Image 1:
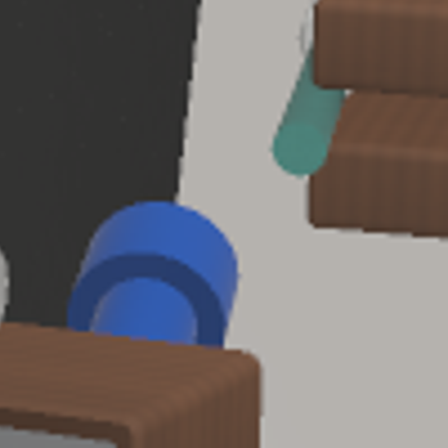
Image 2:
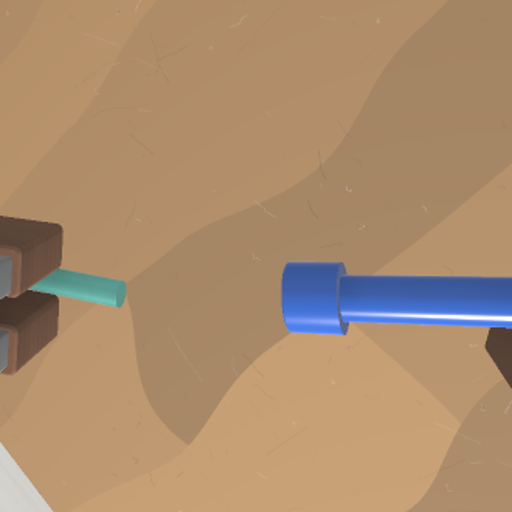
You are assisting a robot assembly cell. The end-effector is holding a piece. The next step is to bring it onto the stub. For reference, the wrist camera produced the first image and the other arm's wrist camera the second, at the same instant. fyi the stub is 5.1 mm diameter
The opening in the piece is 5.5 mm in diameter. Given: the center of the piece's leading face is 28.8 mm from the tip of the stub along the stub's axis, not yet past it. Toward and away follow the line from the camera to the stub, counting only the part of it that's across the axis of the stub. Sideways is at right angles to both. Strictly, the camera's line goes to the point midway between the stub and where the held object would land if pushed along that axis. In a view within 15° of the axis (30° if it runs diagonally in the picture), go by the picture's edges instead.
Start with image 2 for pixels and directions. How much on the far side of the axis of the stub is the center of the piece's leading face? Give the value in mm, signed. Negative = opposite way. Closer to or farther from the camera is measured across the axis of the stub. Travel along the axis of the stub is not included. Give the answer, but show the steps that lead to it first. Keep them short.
Image 2: leading end at (289, 297), stub at (121, 294)
Image 1: leading end at (162, 269), stub at (299, 149)
Let g be the gap along the axis, d the offset away from image 2's camera, and s the offset downward in image 2
s ≈ -5.3 mm
In image 2 it looks 29.5 mm out along the axis: 0.94 g + 0.34 d + 0.01 s = 29.5
In image 1 it looks -7.3 mm across the axis (right is positive): -1.0 d + 0.01 s = -7.3
Solving: g = 28.8 mm, d = 7.2 mm
So: 7.2
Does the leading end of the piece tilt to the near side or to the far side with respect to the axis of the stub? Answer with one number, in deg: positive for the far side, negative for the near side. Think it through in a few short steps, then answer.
If it were straight, the piece would be seen about 80° from end-on
It's seen about 77° from end-on
Its rear end leans 80 - 77 = 3° to the near side, so its leading end points to the far side
So: 3
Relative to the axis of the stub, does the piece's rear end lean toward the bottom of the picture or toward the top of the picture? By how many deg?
up, 9 deg
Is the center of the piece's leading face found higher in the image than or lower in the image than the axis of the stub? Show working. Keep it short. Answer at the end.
Leading end at (289, 297), stub at (121, 294)
Gap along the axis ≈ 28.8 mm
Pushed straight on, it lands at (138, 269)
Its miss has a component of 28.0 px toward the top of the picture
Scale that way ≈ 5.29 px/mm
Offset = 28.0 / 5.29 = 5.3 mm
So: higher
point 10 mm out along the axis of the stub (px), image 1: (289, 179)
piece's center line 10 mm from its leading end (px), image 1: (144, 328)
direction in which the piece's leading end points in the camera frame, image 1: [0.16, -0.40, 0.90]
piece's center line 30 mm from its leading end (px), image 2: (476, 301)
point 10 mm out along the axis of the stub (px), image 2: (172, 304)
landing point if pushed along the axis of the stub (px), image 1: (206, 175)
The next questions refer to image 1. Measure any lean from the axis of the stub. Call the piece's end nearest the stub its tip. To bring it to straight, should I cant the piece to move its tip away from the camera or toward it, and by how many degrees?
Tip away from the camera, 9°
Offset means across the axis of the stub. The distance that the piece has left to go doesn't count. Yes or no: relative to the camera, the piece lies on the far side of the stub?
Yes
